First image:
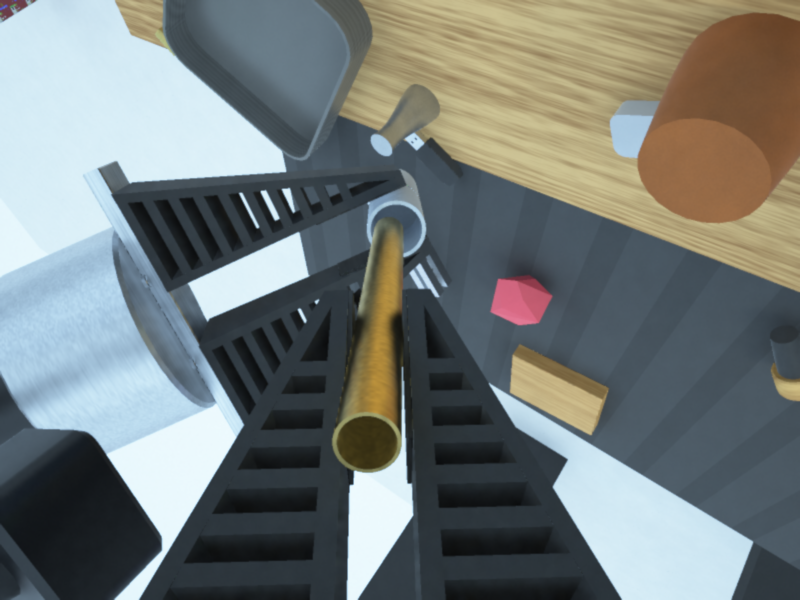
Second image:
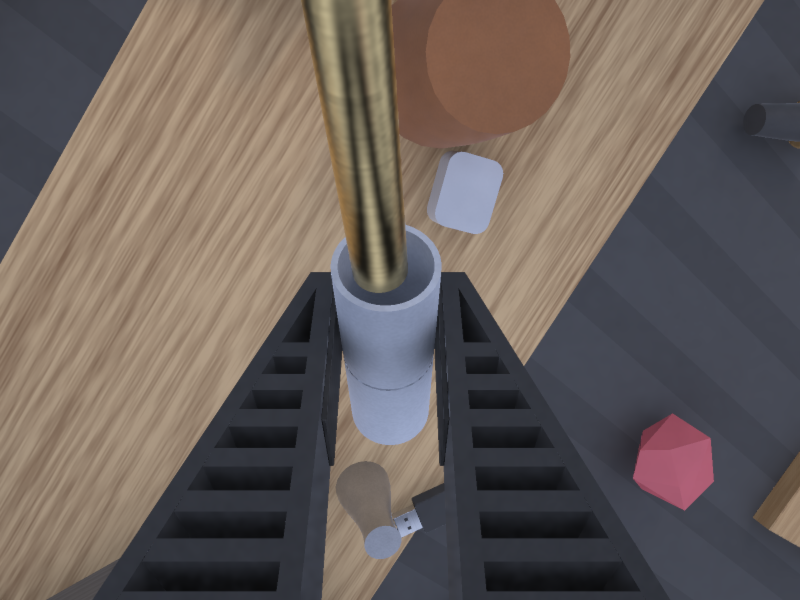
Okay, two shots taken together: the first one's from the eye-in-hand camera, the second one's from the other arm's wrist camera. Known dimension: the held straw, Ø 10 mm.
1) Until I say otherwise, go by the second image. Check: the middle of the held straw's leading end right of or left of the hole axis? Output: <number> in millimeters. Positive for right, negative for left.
-1.1
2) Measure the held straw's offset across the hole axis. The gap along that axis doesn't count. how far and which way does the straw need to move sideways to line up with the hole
1.1 mm right
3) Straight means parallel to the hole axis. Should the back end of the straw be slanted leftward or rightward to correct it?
It should be slanted rightward.
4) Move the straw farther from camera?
Yes
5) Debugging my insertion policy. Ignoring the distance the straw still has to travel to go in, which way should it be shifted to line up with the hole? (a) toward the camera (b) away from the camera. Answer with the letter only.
b
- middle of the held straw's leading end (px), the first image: [388, 231]
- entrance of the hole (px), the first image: [396, 229]
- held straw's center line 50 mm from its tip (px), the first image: [384, 272]
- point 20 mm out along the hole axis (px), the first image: [397, 246]
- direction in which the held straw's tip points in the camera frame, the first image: [0.01, -0.32, 0.95]
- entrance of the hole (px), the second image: [386, 264]
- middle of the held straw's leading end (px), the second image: [380, 269]
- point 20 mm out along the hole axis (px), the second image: [383, 189]
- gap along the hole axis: 1.8 mm
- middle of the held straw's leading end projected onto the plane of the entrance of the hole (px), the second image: [380, 275]
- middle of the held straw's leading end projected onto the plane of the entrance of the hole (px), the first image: [388, 229]
